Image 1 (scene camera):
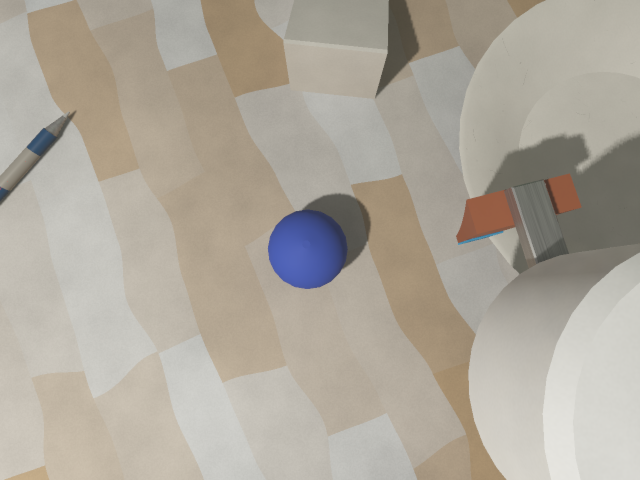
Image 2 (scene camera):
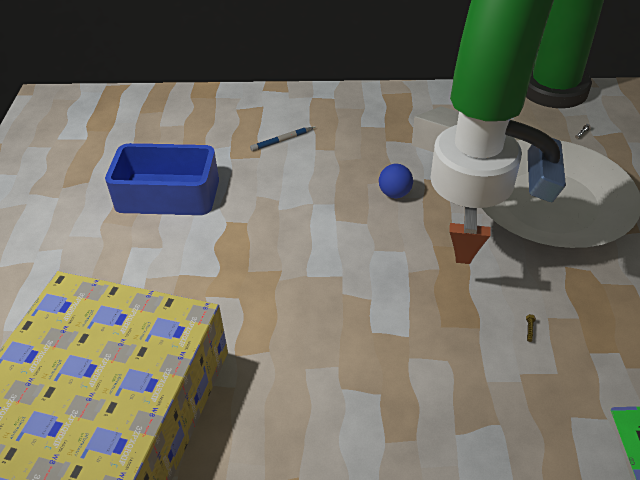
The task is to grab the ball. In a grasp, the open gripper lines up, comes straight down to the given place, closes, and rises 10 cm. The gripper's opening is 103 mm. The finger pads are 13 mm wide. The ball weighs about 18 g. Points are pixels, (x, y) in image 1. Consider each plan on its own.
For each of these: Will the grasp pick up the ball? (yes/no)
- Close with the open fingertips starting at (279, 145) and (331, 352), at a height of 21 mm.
yes
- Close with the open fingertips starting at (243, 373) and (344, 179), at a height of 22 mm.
yes
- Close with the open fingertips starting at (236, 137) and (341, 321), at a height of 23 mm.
yes
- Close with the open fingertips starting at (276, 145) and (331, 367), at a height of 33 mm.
no
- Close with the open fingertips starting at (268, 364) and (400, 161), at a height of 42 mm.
no
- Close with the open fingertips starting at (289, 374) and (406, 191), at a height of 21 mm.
no
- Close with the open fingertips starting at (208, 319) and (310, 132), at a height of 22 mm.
no
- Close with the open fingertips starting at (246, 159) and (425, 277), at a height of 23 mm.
no
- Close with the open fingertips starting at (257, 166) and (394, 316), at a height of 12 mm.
yes
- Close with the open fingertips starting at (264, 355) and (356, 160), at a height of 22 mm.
yes
